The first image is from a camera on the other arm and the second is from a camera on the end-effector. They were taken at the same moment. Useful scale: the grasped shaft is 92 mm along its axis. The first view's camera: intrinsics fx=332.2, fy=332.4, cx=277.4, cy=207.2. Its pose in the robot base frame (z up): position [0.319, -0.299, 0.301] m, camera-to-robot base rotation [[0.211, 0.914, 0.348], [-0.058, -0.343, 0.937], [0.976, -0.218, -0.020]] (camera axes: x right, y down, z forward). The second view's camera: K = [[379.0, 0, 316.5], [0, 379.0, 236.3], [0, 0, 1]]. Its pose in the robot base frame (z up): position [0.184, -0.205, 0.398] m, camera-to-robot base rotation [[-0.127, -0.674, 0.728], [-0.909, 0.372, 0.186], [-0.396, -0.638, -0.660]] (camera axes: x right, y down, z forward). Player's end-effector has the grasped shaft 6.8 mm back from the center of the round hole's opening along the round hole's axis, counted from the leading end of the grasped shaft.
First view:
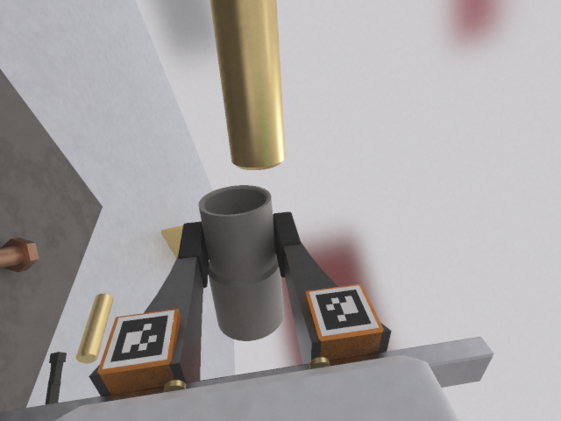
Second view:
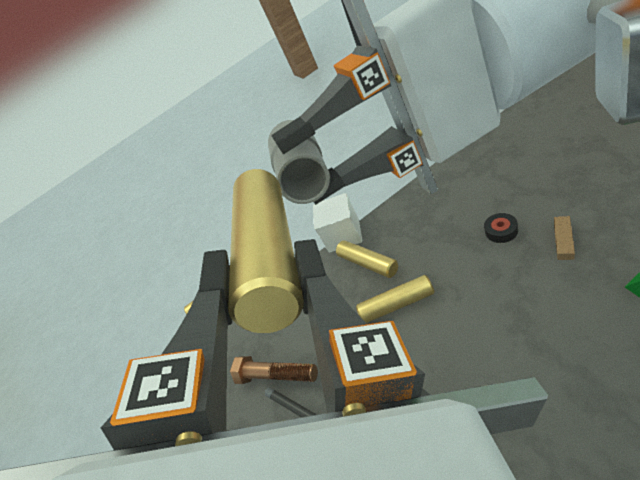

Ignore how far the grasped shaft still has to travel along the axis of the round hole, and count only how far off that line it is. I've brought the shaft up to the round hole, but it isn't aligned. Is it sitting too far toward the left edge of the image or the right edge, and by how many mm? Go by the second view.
The left edge, 25.8 mm

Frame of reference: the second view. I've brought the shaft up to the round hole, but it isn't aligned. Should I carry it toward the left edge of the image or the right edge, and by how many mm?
The right edge, 25.8 mm
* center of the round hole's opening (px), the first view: [235, 199]
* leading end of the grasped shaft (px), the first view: [259, 162]
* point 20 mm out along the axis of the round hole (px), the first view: [228, 151]
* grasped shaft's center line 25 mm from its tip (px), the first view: [253, 106]
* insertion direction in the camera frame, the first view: [0.07, 0.89, 0.44]
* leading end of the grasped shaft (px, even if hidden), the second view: [257, 189]
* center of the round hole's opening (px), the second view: [303, 180]
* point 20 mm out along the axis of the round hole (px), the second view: [309, 196]
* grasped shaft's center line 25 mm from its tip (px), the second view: [258, 212]
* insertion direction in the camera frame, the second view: [-0.17, -0.54, 0.83]
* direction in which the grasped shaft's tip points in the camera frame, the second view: [-0.17, -0.54, 0.83]
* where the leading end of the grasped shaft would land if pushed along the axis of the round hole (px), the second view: [256, 184]
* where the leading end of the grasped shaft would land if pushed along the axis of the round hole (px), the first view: [260, 176]

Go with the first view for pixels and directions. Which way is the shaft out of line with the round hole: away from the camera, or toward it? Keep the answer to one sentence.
It is out of line away from the camera.

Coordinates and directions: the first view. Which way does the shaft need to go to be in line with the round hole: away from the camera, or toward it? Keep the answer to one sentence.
It needs to go toward the camera.
